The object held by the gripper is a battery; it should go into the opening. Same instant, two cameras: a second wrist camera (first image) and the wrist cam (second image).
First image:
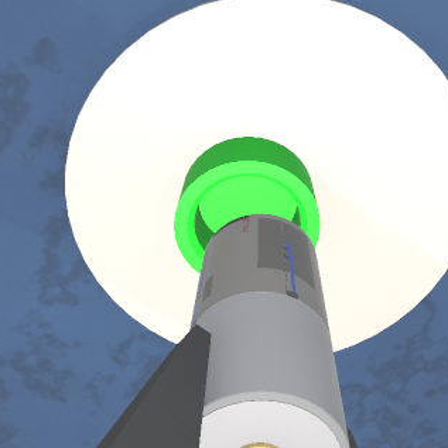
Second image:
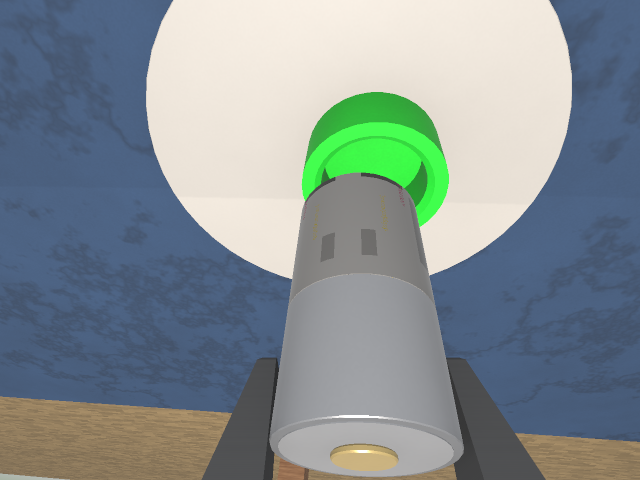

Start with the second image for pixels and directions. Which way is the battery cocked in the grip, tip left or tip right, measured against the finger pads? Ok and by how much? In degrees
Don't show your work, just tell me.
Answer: Right, 3.3°
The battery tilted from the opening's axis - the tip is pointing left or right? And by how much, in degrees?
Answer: Left, 1.2°
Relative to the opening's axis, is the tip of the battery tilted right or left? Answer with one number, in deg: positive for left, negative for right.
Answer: 1.2
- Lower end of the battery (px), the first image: [260, 263]
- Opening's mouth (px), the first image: [247, 227]
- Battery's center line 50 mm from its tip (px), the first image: [259, 412]
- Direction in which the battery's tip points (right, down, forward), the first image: [-0.04, -0.31, 0.95]
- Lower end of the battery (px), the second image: [358, 219]
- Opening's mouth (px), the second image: [373, 189]
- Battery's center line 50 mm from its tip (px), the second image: [362, 390]
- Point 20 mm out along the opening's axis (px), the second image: [375, 233]
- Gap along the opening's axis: 15 mm
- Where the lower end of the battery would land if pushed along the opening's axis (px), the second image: [358, 189]
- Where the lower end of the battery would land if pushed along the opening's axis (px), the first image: [259, 235]
